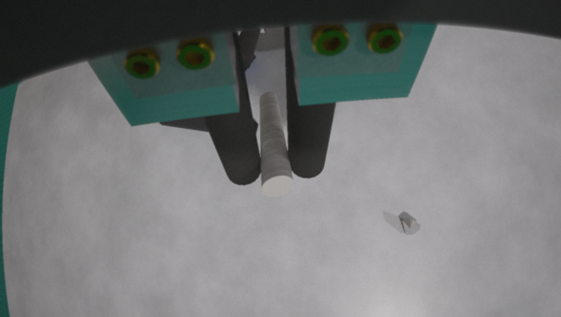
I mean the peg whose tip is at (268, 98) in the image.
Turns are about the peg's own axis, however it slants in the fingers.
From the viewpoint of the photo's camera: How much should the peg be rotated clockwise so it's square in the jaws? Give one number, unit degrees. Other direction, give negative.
17
